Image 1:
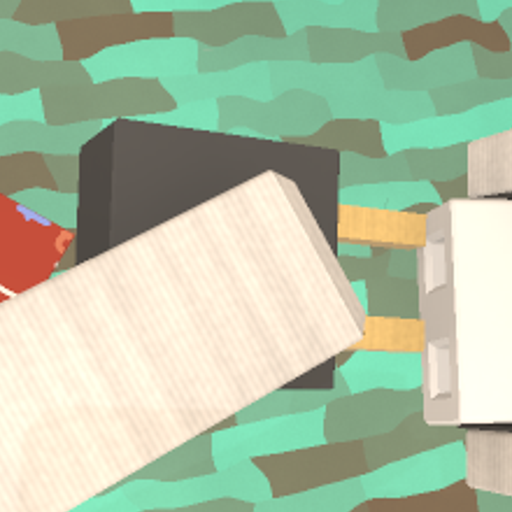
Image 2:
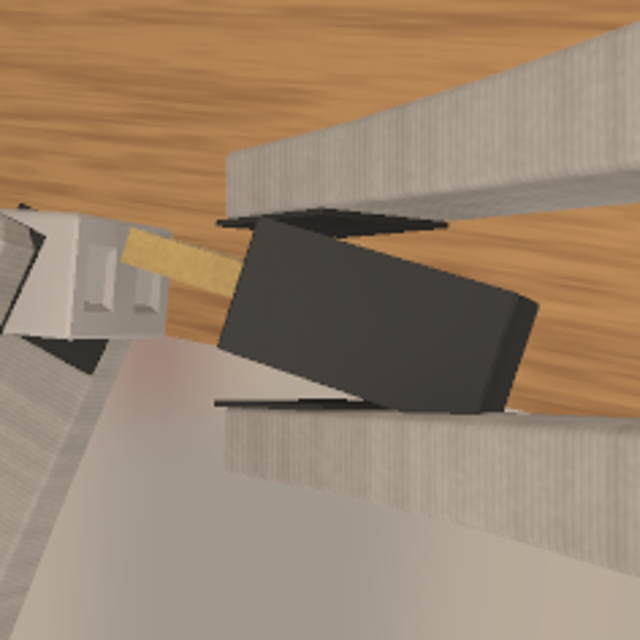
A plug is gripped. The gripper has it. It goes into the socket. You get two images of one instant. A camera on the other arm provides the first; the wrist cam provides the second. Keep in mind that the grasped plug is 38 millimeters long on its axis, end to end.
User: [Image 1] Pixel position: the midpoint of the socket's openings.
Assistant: (436, 315)
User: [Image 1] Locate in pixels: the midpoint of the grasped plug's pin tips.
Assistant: (416, 284)
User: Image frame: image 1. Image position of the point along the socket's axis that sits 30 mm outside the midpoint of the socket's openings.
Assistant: (166, 318)
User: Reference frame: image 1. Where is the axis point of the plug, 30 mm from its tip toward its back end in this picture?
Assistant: (167, 262)
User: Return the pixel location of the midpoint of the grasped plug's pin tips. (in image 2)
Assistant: (152, 250)
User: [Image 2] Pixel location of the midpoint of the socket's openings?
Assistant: (125, 280)
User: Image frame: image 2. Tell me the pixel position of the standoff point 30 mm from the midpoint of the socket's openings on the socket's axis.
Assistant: (416, 304)
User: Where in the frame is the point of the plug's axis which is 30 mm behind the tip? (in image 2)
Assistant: (427, 338)
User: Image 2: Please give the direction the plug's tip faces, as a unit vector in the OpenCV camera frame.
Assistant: [-0.87, -0.30, 0.39]
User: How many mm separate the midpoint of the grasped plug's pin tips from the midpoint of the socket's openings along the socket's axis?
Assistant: 1.0 mm
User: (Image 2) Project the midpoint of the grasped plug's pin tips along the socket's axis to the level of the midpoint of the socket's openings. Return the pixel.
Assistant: (143, 249)
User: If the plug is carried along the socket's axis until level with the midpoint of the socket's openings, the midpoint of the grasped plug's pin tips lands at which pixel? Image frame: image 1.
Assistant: (424, 284)
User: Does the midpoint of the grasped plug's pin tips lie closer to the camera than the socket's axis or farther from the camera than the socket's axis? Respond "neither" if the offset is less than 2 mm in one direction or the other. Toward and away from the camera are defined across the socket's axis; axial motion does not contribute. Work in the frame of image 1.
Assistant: farther
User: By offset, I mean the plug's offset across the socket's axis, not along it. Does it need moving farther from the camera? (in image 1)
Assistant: No.
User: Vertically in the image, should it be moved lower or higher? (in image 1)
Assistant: Lower
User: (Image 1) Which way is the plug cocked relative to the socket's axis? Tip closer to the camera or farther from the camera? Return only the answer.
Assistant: farther
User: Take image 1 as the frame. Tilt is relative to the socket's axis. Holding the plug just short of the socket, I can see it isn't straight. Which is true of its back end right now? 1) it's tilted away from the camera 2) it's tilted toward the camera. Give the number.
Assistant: 2
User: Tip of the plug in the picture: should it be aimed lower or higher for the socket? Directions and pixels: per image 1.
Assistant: higher
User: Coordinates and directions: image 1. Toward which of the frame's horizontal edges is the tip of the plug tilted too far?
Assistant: Toward the bottom edge
